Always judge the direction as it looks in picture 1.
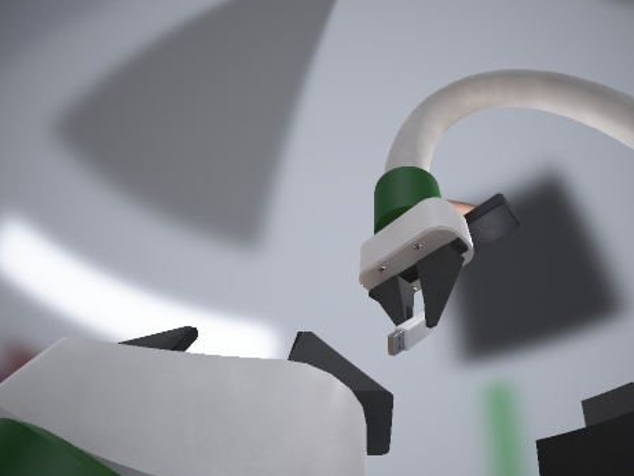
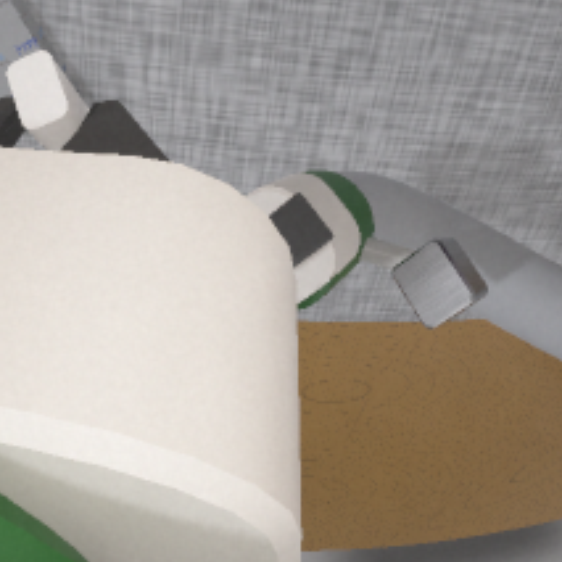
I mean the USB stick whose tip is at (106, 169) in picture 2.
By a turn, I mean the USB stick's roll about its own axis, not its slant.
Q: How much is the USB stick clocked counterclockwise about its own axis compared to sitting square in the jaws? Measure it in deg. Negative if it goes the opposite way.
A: -28

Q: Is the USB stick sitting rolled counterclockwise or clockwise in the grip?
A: Clockwise
